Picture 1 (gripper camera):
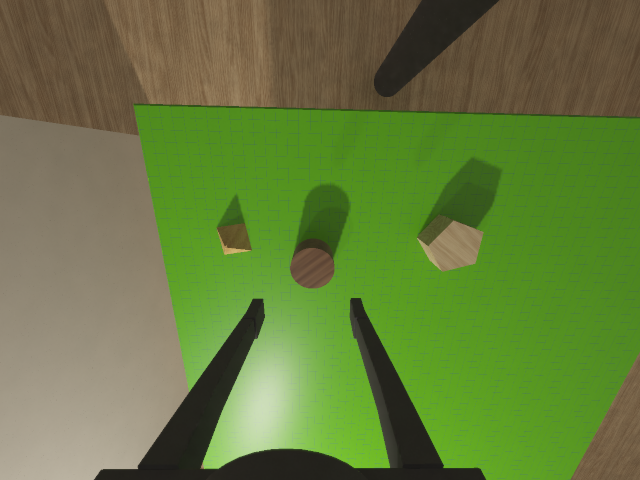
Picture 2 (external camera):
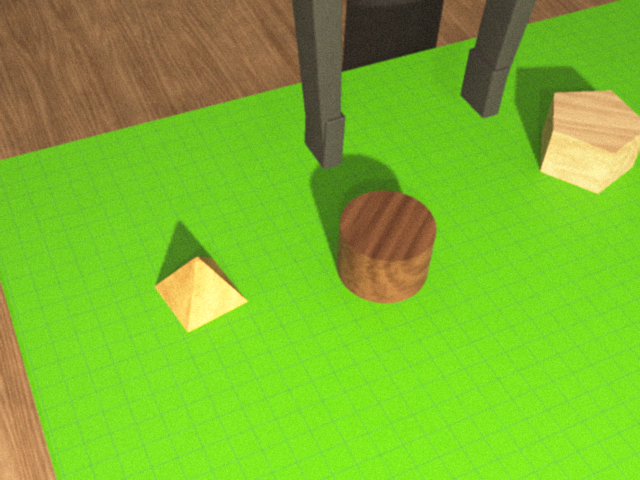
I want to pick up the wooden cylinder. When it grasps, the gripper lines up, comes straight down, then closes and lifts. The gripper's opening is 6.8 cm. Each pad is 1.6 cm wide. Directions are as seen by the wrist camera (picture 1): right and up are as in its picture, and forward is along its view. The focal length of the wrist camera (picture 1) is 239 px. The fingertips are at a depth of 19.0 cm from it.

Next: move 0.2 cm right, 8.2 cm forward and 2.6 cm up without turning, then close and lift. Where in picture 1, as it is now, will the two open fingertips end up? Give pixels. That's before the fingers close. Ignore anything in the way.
(283, 264) and (342, 264)

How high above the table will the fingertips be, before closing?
1.0 cm

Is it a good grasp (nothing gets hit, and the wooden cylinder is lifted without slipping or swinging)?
Yes

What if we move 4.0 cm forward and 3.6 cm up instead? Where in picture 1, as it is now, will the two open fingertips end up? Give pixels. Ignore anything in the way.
(274, 259) and (344, 258)

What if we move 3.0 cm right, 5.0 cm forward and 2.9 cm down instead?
(305, 322) and (373, 322)
